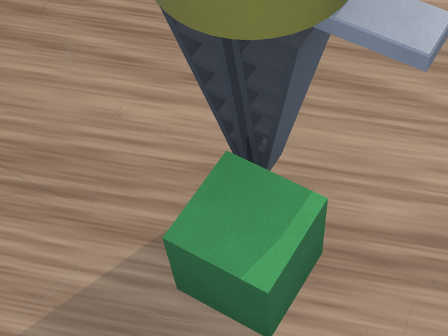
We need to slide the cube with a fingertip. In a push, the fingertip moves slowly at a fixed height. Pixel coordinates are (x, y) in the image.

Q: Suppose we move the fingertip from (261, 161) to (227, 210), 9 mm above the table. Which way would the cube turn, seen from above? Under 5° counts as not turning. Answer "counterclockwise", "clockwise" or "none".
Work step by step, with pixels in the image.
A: In the image, it goes mostly down.
The center of mass is at (248, 246). Projected to the push's height, it's at (249, 258).
The push's line passes left of the center of mass.
Pushing down, left of the center of mass, turns it counterclockwise.
Answer: counterclockwise
